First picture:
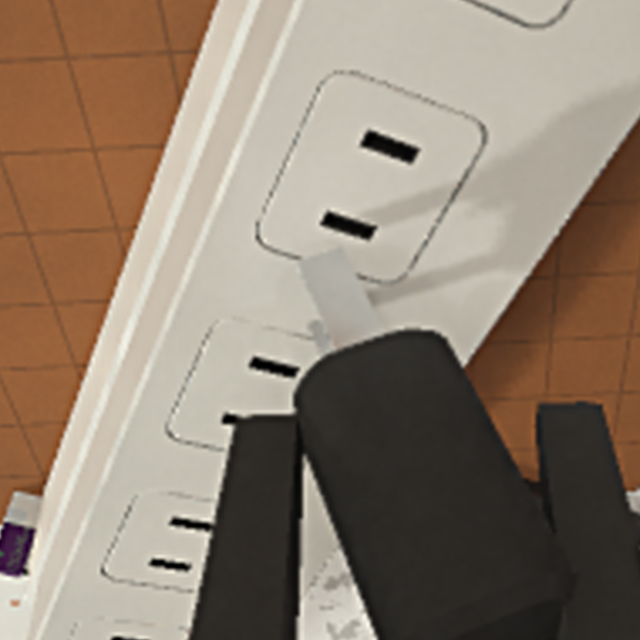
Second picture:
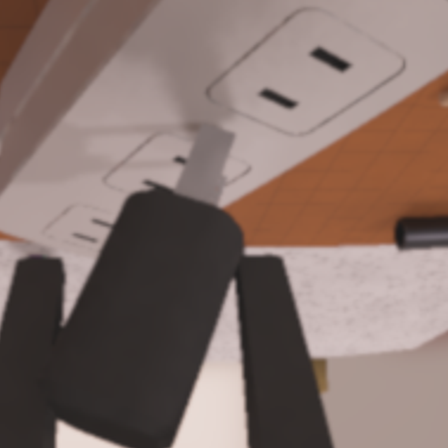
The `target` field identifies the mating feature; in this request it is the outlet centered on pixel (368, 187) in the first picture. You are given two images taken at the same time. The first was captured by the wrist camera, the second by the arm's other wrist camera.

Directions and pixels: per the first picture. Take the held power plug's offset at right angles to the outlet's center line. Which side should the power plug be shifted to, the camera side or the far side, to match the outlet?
The camera side, 13.9 mm.
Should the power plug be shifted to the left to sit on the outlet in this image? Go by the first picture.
No
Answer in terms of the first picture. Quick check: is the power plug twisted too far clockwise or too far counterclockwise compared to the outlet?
counterclockwise
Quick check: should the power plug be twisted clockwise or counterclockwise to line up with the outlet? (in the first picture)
clockwise
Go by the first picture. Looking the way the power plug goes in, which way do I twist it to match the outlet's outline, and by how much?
Clockwise, 30°
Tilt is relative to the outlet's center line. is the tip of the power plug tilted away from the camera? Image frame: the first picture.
no
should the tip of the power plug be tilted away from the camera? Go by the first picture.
yes
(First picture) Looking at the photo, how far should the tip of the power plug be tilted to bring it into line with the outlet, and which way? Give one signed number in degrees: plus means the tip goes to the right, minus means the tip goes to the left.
14°
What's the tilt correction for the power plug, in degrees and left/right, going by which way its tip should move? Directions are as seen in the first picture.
14° right
